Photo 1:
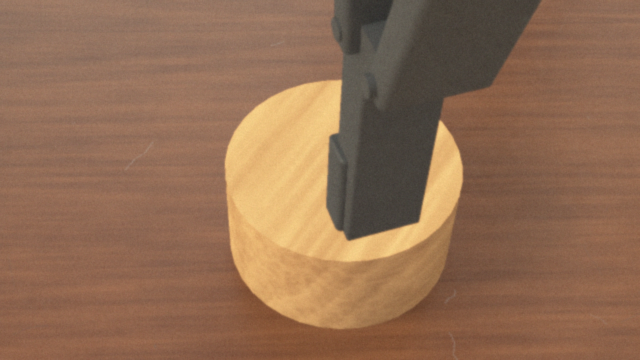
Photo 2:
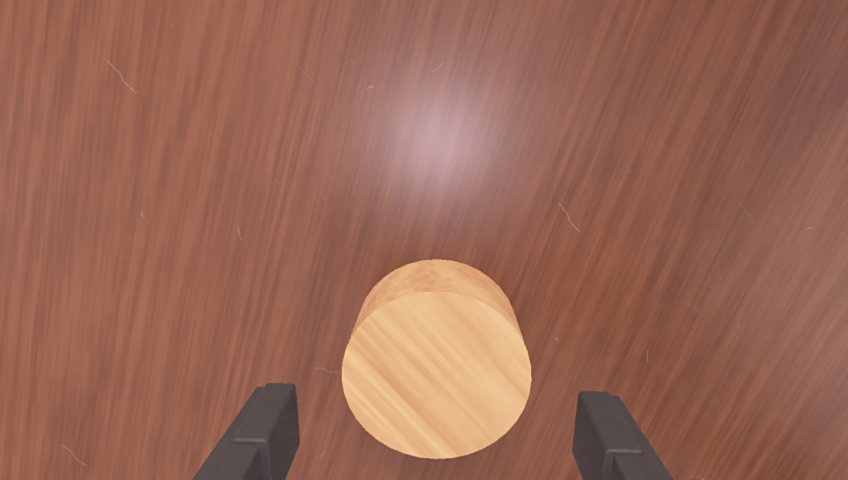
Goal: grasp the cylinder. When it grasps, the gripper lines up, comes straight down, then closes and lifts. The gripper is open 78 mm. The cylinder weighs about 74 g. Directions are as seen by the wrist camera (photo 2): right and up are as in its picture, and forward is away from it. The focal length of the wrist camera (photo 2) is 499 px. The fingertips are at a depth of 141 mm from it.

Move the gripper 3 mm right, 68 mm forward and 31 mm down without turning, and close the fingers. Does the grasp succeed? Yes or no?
No

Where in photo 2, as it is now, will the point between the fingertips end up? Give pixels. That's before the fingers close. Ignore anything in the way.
[439, 433]

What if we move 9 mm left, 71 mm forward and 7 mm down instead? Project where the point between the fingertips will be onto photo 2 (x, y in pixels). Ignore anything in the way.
[409, 375]

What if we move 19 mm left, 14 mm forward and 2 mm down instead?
[372, 408]

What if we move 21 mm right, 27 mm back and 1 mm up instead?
[530, 456]

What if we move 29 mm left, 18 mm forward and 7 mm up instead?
[343, 375]
